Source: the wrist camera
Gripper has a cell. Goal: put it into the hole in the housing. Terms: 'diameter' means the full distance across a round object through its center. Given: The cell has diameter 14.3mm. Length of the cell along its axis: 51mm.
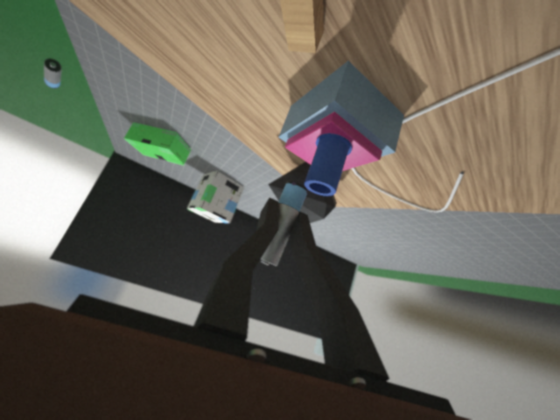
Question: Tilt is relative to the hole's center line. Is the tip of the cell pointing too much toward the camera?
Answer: Yes
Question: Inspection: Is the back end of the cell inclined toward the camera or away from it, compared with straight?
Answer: The back end is inclined 5° away from the camera.
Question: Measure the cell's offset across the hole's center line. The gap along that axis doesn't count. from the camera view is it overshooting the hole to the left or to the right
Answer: to the left
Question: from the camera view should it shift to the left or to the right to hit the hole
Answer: to the right
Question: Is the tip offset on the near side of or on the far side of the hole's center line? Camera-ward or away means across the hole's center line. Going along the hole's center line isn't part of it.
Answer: Near side
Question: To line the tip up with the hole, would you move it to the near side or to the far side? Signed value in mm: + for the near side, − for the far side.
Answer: -7.5
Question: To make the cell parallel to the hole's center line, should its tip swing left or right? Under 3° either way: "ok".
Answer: Left
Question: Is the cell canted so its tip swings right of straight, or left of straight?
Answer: Right
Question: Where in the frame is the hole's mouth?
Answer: [319, 188]
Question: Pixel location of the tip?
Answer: [297, 185]
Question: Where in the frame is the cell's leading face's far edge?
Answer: [297, 189]
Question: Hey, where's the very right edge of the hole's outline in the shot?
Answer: [330, 192]
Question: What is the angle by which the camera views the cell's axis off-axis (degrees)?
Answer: 73
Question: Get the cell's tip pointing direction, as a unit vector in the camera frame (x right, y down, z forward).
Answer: [0.39, -0.90, 0.18]
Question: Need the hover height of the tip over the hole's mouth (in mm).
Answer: 6.1
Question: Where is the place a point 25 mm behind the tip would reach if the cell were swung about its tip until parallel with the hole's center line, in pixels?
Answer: [284, 222]
